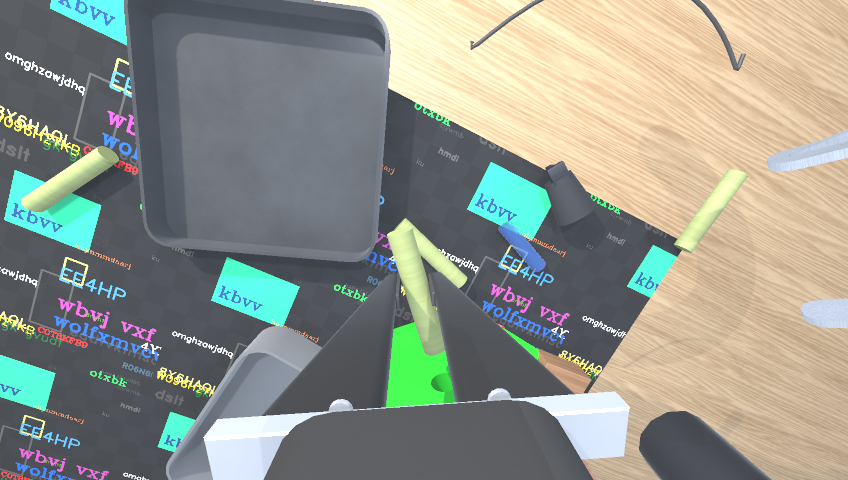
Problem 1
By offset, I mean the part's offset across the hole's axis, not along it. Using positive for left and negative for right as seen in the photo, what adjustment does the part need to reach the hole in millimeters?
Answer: -3.3 mm
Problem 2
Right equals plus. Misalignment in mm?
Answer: -3.3 mm
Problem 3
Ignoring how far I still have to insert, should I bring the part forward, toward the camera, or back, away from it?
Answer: I should bring it back.
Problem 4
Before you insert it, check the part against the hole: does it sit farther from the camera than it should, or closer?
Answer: Closer
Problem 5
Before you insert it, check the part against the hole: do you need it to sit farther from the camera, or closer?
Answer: Farther
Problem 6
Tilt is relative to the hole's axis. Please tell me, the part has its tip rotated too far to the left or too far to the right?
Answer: Too far to the right.
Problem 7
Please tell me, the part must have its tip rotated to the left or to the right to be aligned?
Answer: To the left.
